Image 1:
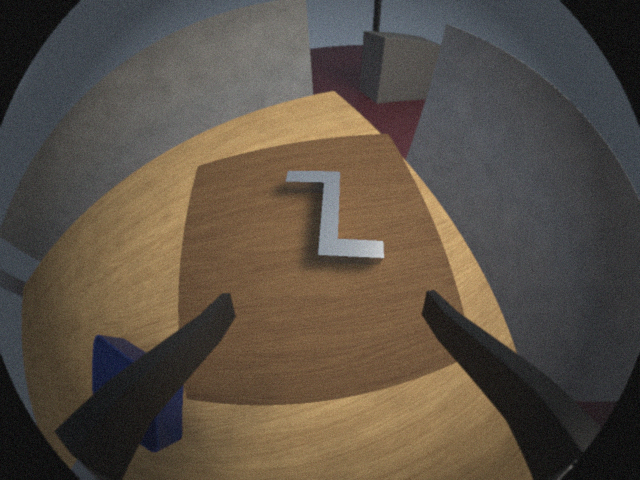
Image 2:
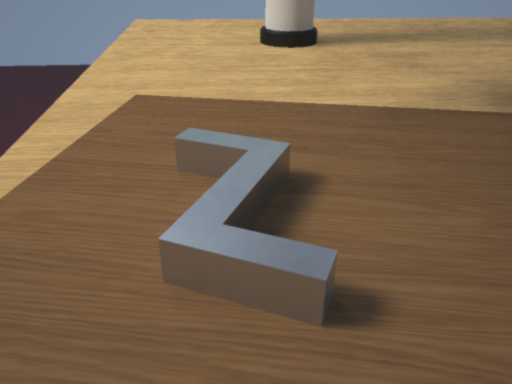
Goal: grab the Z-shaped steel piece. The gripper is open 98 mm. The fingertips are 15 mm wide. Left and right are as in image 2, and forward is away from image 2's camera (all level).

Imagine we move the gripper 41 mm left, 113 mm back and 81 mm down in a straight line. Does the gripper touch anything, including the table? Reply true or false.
false
